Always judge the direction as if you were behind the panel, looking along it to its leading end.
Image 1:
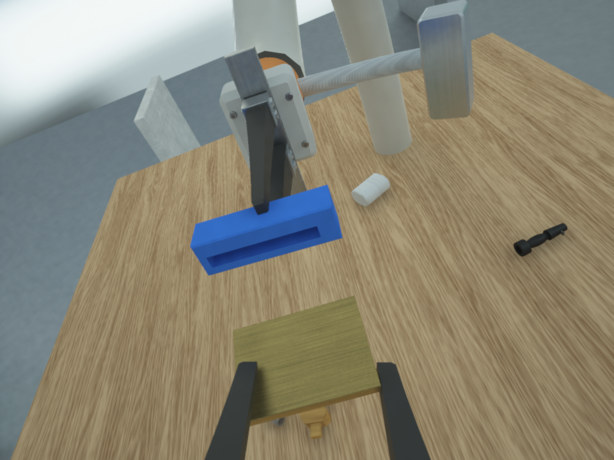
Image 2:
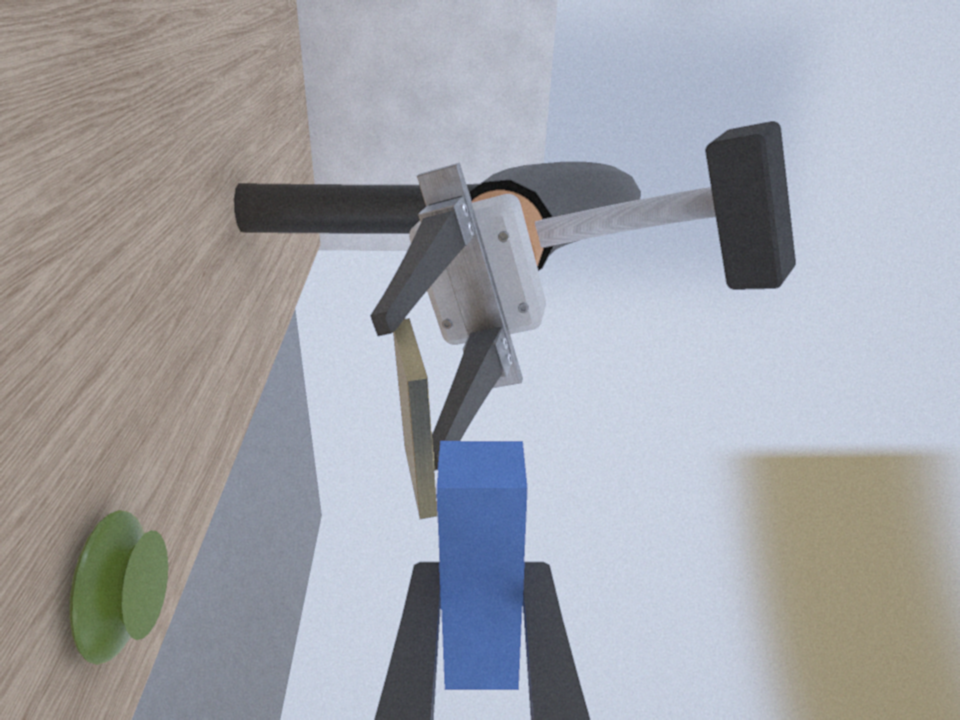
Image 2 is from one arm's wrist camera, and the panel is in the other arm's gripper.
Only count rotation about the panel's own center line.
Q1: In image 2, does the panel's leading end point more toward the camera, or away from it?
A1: Toward

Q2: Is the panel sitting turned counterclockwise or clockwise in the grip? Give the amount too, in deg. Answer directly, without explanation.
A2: 13° counterclockwise
